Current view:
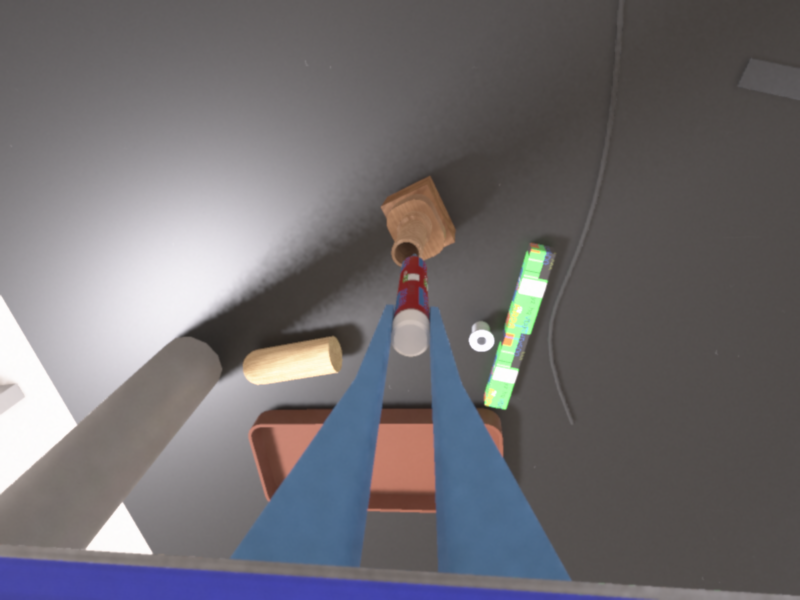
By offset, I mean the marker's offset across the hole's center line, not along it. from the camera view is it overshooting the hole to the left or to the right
to the right
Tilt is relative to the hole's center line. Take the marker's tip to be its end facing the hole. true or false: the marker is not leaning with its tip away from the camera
false
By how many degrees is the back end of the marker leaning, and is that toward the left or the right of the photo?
3°, toward the right.
